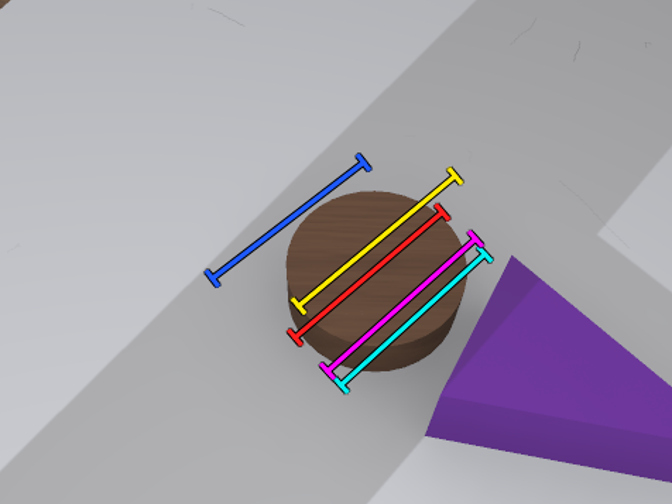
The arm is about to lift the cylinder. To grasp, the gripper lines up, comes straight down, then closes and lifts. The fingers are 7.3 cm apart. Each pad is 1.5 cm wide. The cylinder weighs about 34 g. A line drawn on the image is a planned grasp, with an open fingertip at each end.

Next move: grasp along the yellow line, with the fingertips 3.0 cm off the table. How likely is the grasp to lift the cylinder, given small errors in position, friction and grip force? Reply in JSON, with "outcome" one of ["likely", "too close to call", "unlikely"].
{"outcome": "unlikely"}
